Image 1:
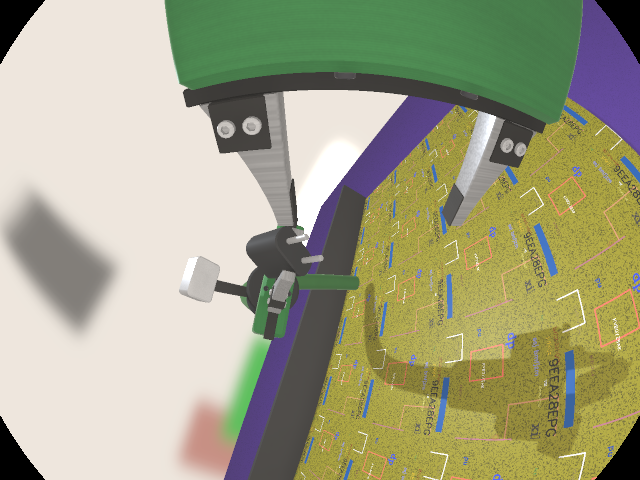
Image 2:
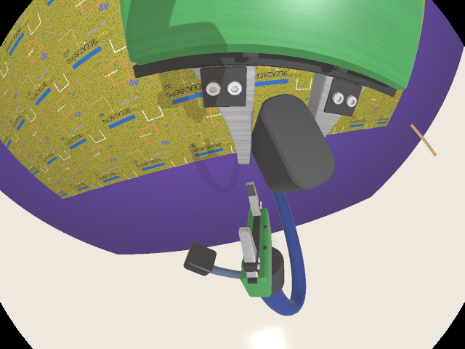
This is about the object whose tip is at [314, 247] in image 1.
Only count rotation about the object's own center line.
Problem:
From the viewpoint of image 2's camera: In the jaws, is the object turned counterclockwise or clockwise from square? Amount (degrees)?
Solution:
23° counterclockwise
